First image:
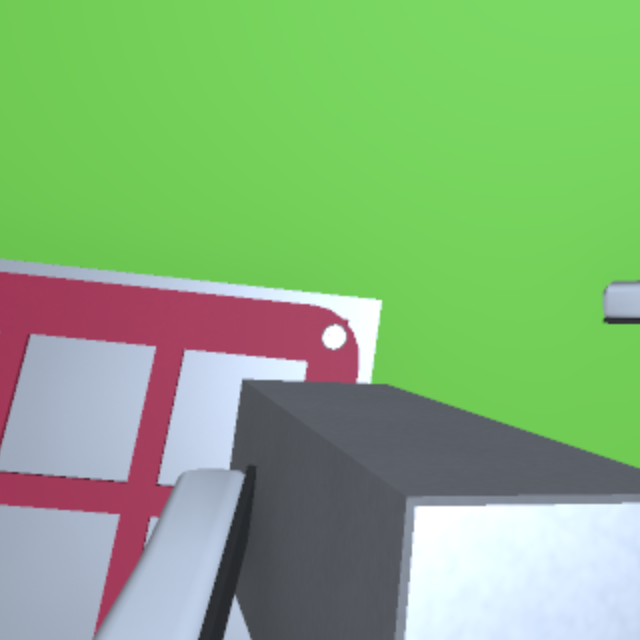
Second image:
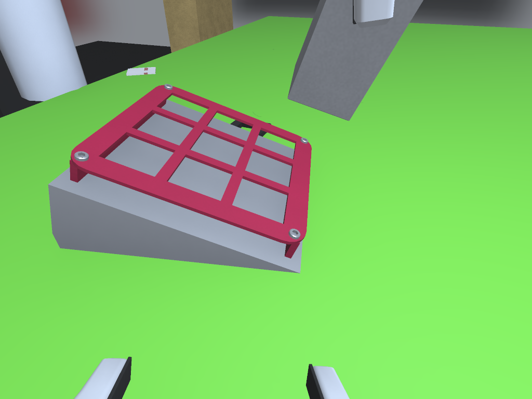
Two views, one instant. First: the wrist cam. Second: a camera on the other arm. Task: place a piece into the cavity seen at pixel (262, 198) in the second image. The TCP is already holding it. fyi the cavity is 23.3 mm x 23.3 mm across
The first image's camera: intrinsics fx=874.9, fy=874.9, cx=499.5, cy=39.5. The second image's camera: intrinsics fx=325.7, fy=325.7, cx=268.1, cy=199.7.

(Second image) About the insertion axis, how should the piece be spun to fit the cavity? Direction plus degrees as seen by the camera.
CW 2.5°
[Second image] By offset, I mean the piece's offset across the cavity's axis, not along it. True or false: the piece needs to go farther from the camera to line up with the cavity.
True
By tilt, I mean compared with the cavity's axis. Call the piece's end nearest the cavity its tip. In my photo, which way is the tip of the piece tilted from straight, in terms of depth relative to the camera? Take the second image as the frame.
Away from the camera
